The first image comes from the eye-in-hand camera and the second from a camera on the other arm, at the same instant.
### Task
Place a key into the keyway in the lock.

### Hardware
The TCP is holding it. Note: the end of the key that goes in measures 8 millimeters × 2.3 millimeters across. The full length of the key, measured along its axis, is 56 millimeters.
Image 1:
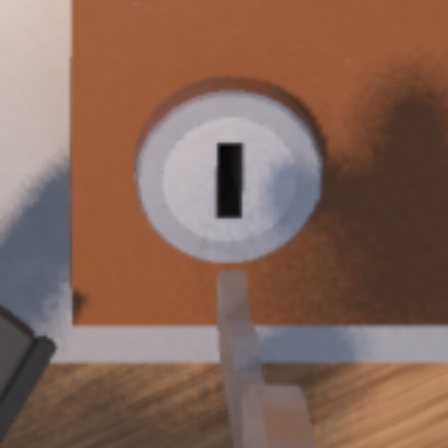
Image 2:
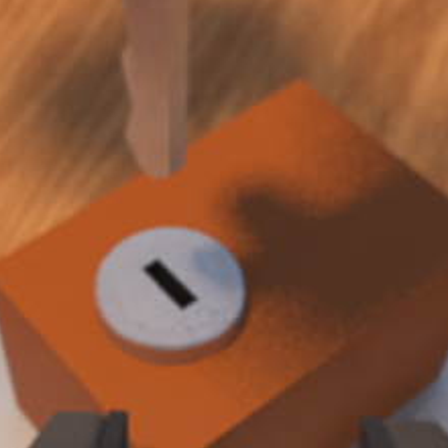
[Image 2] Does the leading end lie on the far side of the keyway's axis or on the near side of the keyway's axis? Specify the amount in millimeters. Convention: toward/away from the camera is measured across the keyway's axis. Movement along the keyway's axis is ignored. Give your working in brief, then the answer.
Image 2: leading end at (154,168), keyway at (169,284)
Image 1: leading end at (229,292), keyway at (229,180)
Let g be the gap along the axis, d the offset away from image 2's camera, and s the offset to the right in image 2
s ≈ -1.7 mm
In image 2 it looks 12.9 mm out along the axis: 0.58 g + 0.81 d + 0.01 s = 12.9
In image 1 it looks 9.9 mm out along the axis: 0.44 g - 0.58 d + 0.69 s = 9.9
Solving: g = 23.8 mm, d = -1.1 mm
Answer: near side, 1.1 mm

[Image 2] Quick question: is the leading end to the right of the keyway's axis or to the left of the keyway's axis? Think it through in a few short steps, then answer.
Leading end at (154,168), keyway at (169,284)
Gap along the axis ≈ 23.8 mm
Pushed straight in, it lands at (156,292)
Its miss has a component of 13.3 px left
Scale that way ≈ 7.7 px/mm
Offset = 13.3 / 7.7 = 1.7 mm
Answer: left
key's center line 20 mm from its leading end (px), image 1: (250,412)
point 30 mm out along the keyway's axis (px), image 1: (258,326)
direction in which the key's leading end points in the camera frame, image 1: [0.00, -0.26, 0.96]
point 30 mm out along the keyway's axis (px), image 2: (169,120)
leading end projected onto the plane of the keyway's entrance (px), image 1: (209,179)

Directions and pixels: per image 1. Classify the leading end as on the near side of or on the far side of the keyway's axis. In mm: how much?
near side, 0.5 mm
